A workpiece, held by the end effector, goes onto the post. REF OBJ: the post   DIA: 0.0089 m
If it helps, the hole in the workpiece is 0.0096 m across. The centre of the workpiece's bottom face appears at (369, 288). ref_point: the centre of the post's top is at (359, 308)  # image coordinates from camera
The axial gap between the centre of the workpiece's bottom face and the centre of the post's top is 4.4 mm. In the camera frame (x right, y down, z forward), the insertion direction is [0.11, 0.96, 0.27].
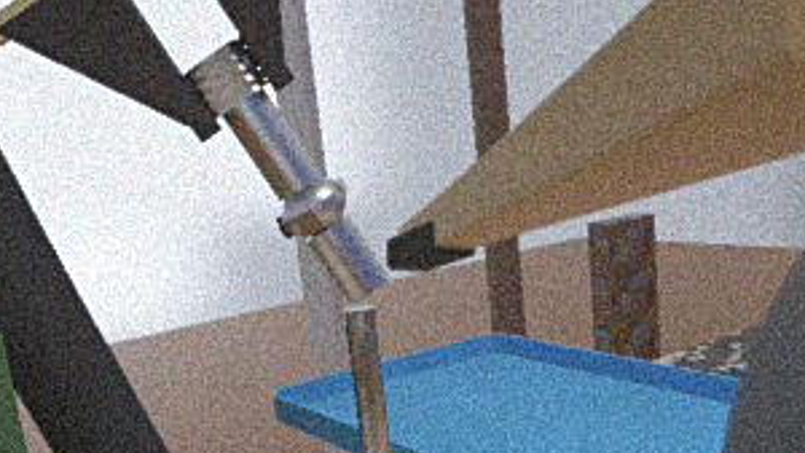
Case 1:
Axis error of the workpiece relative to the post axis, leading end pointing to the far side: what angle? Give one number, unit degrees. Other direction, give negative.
3

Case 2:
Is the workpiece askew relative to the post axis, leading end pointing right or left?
Right

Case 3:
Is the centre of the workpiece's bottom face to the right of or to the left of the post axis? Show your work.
Leading end at (369, 288), post at (359, 308)
Gap along the axis ≈ 4.4 mm
Pushed straight on, it lands at (371, 303)
Its miss has a component of 12.5 px right
Scale that way ≈ 3.44 px/mm
Offset = 12.5 / 3.44 = 3.6 mm
So: Right
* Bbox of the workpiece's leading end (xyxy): [349, 274, 389, 303]
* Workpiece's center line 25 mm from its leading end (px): (320, 217)
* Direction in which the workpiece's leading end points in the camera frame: [0.55, 0.79, 0.29]
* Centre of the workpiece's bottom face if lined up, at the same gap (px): (357, 293)
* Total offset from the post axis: 6.1 mm
